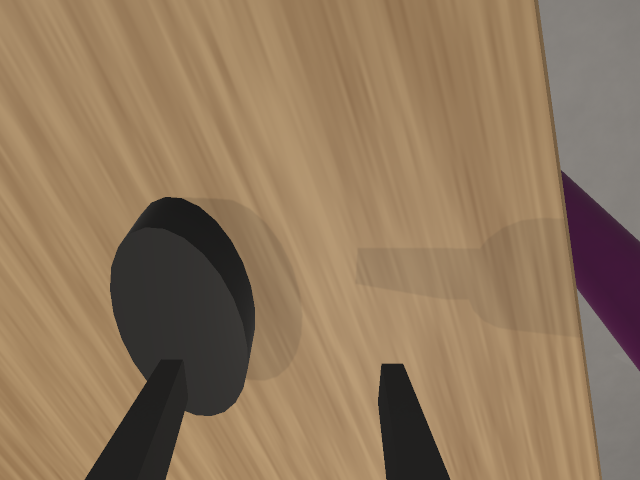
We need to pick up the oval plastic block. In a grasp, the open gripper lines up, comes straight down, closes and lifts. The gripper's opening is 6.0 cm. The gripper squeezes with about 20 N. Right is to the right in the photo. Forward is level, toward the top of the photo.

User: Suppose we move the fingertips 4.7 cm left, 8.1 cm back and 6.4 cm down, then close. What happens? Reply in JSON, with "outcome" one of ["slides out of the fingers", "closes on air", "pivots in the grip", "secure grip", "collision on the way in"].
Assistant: {"outcome": "closes on air"}

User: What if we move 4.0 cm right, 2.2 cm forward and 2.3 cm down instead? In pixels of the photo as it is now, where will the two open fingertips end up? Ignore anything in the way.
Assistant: (316, 280) and (499, 283)

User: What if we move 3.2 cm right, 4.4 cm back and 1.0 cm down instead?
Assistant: (293, 452) and (458, 455)

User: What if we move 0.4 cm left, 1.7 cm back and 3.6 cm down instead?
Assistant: (201, 347) and (358, 350)

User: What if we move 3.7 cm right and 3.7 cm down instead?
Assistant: (307, 308) and (469, 311)
